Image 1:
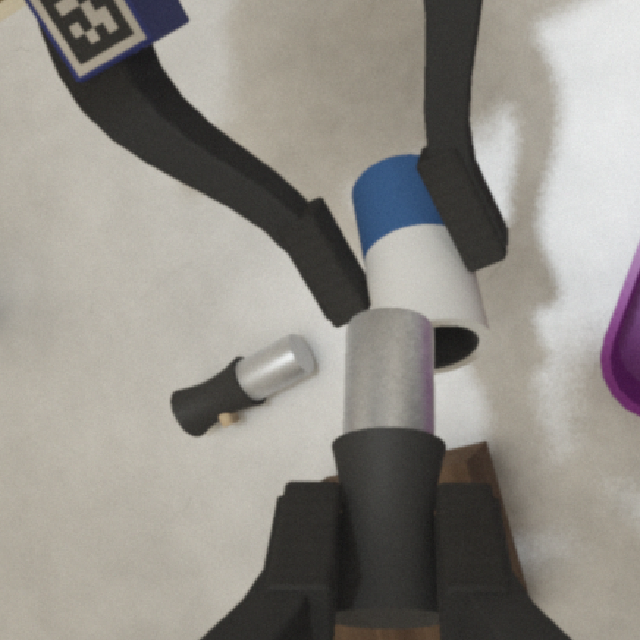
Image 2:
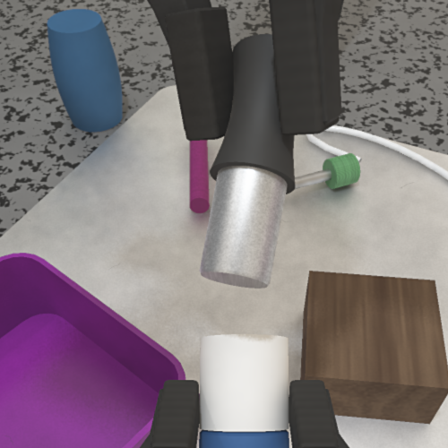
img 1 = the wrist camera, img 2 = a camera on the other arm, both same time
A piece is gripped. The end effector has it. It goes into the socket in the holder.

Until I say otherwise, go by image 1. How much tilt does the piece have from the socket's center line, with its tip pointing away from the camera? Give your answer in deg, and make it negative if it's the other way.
-2

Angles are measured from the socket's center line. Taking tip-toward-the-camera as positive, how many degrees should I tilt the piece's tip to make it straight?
-2 degrees
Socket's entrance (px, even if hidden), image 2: x=244, y=338
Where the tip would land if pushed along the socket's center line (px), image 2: x=234, y=325
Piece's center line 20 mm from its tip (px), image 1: x=389, y=439

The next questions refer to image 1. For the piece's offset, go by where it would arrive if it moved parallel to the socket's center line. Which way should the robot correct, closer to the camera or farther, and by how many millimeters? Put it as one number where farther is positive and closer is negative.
+27.5 mm

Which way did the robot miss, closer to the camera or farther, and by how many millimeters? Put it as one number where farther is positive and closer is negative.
-27.5 mm
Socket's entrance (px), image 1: x=436, y=348

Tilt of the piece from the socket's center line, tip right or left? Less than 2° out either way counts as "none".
Right
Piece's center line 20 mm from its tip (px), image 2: x=251, y=186
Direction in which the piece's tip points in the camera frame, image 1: [0.00, -0.91, 0.41]
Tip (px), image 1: x=390, y=327

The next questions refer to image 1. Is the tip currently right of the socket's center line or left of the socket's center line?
Left

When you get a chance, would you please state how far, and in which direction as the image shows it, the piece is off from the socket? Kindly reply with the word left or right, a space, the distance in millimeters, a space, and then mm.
left 7.4 mm
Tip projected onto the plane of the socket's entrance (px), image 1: x=381, y=281
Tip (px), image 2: x=234, y=280
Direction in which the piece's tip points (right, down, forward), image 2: [-0.18, 0.98, -0.09]
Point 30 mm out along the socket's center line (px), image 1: x=466, y=488
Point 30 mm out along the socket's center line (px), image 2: x=244, y=224
